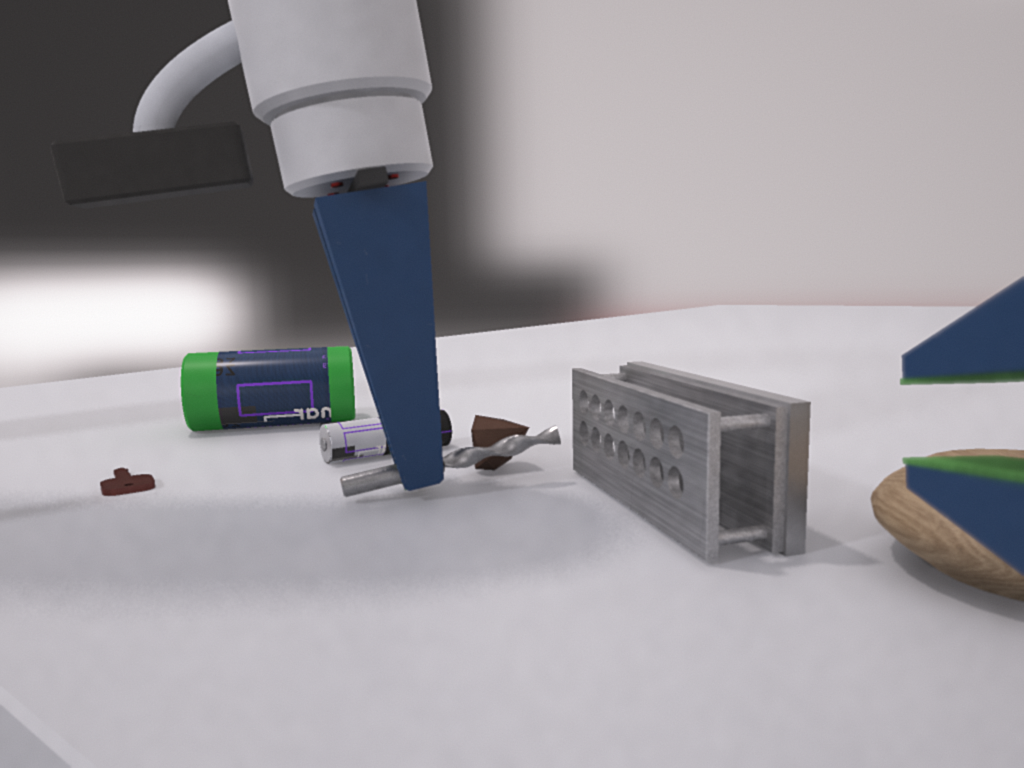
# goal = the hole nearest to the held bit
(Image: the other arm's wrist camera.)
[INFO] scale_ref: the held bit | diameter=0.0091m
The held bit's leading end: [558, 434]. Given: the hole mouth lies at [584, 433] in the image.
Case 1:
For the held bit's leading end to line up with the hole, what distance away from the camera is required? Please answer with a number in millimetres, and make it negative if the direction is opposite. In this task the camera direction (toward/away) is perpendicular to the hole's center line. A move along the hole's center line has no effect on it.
-1.3
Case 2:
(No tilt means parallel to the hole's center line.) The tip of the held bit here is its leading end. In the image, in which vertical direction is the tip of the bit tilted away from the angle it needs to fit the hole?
Up
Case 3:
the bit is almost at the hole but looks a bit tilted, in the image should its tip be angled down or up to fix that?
its tip should be angled down.
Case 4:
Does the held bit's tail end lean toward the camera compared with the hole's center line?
no
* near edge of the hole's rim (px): [588, 433]
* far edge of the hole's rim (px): [579, 433]
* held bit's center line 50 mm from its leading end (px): [454, 460]
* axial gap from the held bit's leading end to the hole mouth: 12.2 mm
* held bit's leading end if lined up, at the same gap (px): [559, 435]
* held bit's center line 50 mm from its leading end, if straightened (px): [452, 443]
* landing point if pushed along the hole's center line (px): [582, 432]
